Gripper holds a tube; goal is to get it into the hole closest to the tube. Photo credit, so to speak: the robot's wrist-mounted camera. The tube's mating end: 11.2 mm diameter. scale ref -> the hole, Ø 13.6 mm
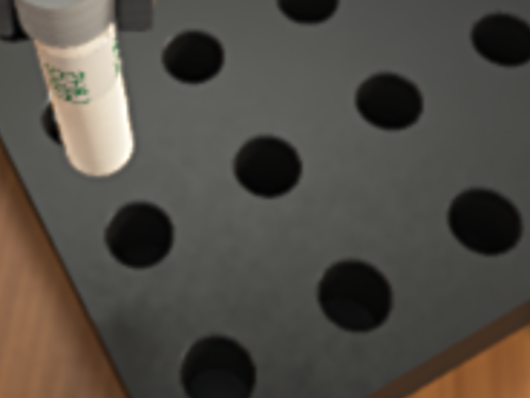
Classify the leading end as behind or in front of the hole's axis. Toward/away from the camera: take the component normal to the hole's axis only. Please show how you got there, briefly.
Leading end at (99, 146), hole at (139, 234)
Gap along the axis ≈ 44.4 mm
Pushed straight in, it lands at (121, 243)
Its miss has a component of 5.6 px toward the viewer
Scale that way ≈ 4.8 px/mm
Offset = 5.6 / 4.8 = 1.2 mm
Final answer: In front
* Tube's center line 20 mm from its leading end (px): (86, 89)
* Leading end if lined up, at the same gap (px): (120, 135)
